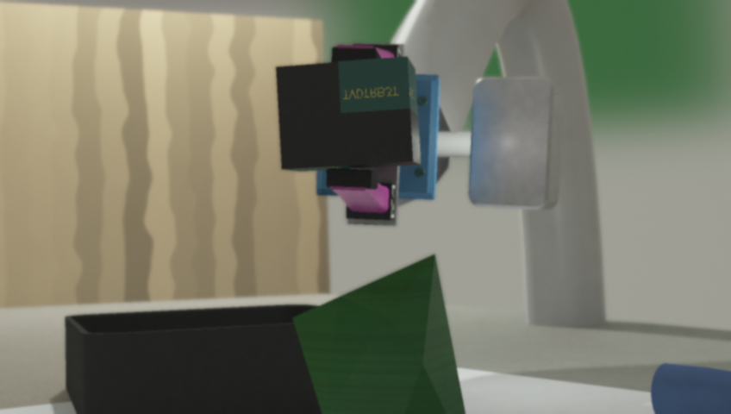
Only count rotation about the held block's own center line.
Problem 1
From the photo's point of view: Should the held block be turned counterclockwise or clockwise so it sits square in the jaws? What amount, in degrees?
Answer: Clockwise, 5.6°
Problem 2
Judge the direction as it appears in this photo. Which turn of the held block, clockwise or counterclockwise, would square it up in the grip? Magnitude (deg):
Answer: Clockwise, 5.6°
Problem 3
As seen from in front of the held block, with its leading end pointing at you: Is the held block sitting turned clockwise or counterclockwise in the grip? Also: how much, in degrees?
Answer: Counterclockwise, 5.6°
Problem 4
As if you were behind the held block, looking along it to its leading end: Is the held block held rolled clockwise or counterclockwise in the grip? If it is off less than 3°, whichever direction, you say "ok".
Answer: Clockwise
